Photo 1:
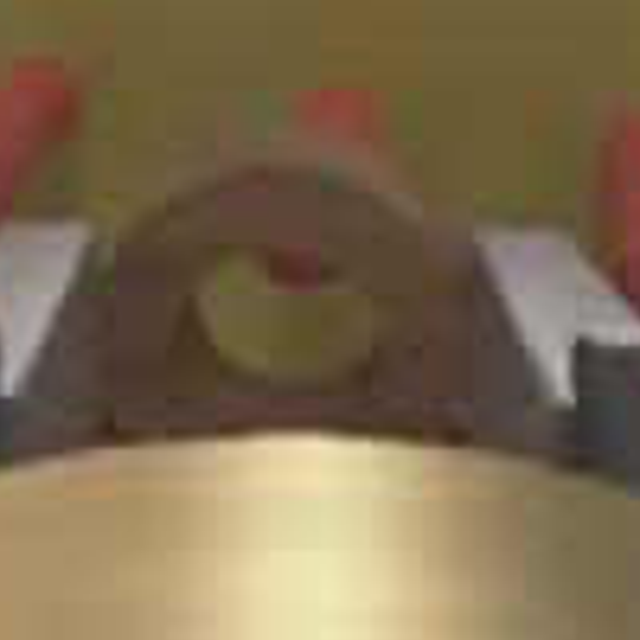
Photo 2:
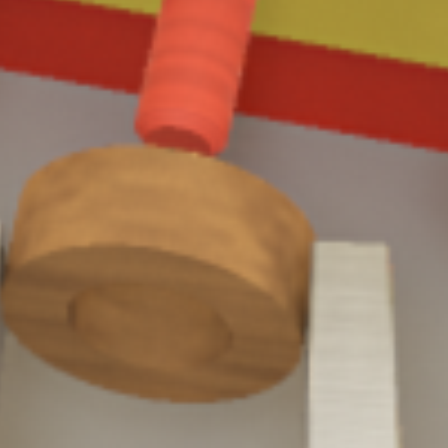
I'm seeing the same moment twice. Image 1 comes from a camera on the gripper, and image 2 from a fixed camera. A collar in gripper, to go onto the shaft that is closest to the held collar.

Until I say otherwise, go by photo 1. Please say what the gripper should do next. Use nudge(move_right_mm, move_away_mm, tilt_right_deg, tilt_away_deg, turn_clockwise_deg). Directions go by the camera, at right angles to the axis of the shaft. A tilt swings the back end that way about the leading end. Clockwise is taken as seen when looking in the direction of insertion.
nudge(-0.9, -0.8, -2, 1, 0)
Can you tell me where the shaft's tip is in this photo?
(298, 245)
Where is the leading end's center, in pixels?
(292, 294)
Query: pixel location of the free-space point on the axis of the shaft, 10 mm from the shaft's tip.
(285, 283)
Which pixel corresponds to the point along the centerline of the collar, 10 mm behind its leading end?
(281, 336)
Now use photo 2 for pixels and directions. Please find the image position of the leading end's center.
(167, 227)
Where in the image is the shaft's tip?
(177, 144)
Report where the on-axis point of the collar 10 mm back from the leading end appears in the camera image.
(153, 305)
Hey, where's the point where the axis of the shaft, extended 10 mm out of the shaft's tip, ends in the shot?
(161, 220)
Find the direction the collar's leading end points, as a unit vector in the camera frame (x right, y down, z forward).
[0.22, -0.79, 0.58]
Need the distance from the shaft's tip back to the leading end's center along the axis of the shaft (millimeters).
10.1 mm
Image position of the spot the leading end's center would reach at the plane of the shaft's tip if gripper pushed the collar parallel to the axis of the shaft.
(183, 150)
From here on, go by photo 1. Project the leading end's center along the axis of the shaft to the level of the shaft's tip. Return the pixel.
(304, 255)
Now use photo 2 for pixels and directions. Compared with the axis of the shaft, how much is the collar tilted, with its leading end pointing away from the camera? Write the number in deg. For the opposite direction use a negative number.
1
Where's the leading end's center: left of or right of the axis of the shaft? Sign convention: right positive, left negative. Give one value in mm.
0.7
